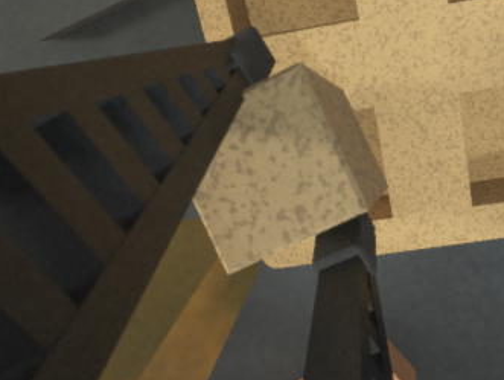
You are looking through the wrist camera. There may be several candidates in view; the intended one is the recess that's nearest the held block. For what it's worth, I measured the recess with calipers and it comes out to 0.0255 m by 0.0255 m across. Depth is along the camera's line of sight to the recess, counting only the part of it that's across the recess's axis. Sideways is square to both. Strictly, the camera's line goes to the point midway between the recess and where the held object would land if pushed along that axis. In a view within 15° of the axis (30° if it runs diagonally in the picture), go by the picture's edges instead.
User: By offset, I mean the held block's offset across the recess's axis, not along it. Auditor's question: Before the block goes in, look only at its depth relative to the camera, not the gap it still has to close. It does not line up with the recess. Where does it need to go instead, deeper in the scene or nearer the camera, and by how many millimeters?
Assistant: Deeper in the scene, 4 mm

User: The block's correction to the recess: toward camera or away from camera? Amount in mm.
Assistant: Away from camera, 4 mm.

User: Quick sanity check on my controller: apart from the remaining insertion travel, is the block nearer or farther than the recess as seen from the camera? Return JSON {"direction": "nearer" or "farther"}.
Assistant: {"direction": "nearer"}

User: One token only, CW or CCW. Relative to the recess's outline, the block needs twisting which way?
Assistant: CW

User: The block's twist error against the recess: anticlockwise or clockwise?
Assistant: The twist error is anticlockwise.

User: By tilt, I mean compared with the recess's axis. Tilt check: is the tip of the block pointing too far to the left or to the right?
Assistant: right

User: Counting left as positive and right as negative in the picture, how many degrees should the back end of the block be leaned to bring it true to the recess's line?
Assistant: -9°

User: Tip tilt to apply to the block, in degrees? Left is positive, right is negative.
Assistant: +9°

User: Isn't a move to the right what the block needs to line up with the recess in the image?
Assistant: Yes

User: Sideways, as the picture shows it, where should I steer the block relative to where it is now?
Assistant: Further right

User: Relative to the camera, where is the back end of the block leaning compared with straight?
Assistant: Toward the camera

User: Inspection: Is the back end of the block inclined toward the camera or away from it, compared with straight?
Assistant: The back end is inclined 13° toward the camera.

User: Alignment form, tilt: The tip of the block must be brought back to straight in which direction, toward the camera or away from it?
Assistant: The tip must be brought back 13° toward the camera.
